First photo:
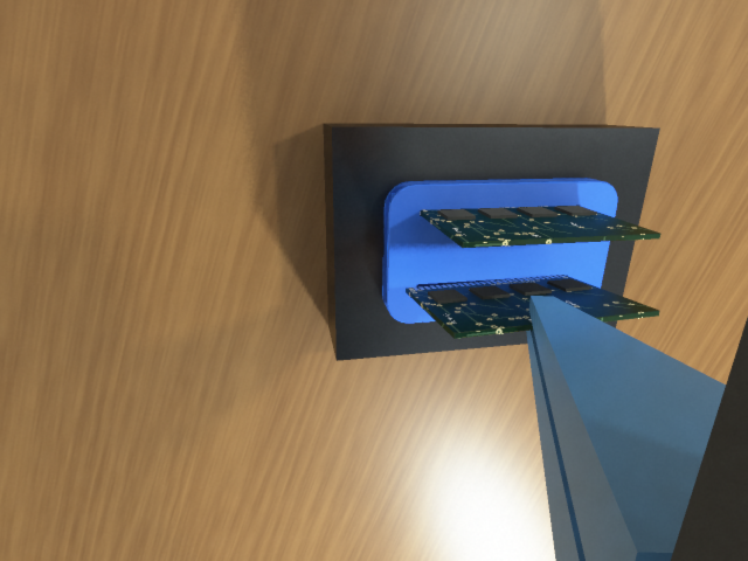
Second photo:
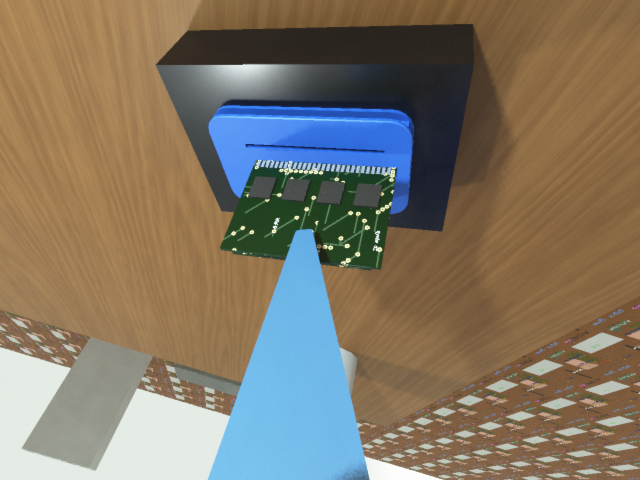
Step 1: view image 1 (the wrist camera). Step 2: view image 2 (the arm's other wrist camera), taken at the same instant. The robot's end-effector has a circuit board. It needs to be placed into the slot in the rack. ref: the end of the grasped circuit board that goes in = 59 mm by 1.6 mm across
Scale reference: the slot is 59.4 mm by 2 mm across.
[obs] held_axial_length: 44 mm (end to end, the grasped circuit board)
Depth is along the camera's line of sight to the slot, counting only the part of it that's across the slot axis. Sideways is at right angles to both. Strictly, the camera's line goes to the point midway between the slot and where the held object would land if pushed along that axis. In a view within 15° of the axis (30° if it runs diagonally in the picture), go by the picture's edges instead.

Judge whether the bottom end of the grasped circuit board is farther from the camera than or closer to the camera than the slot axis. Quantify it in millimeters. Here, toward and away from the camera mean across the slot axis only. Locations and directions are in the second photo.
0 mm
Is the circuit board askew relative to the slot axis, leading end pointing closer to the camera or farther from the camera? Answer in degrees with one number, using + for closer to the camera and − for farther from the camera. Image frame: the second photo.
7
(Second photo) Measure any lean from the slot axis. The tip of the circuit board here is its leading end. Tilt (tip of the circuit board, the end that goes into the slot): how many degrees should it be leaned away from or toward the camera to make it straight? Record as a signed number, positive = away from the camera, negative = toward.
7°
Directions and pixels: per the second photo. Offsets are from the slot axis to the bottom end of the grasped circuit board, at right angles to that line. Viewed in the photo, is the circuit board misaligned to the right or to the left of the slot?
Right
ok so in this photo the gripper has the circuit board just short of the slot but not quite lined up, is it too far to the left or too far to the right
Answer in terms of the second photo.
too far to the right
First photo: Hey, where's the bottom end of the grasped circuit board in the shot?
(486, 283)
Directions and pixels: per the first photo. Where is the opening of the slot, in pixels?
(494, 282)
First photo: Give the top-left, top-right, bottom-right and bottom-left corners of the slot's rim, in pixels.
(418, 284), (566, 275), (566, 280), (417, 289)
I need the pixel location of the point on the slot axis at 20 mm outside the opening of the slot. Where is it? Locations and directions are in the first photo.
(521, 303)
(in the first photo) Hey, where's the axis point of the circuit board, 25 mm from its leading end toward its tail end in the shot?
(523, 303)
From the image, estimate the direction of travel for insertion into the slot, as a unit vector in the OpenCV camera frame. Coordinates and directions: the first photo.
[-0.19, -0.35, 0.92]
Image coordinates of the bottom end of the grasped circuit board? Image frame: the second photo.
(323, 164)
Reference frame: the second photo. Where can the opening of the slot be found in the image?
(312, 149)
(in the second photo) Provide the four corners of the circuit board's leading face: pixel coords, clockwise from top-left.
(258, 159), (394, 167), (394, 170), (259, 162)
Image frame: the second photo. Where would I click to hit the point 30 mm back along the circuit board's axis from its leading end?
(305, 225)
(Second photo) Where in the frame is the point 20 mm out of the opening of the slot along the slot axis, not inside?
(299, 182)
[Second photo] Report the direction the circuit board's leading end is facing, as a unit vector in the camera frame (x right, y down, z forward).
[0.22, -0.84, 0.50]
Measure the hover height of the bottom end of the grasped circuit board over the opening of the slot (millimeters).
6 mm
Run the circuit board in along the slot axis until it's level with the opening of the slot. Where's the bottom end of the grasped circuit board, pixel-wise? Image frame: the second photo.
(326, 154)
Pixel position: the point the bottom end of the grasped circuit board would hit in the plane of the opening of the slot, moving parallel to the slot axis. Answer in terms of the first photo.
(479, 276)
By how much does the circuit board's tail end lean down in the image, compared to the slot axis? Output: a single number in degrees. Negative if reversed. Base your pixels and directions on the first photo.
-6
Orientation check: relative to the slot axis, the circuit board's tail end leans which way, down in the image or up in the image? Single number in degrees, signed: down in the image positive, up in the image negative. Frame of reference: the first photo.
-6
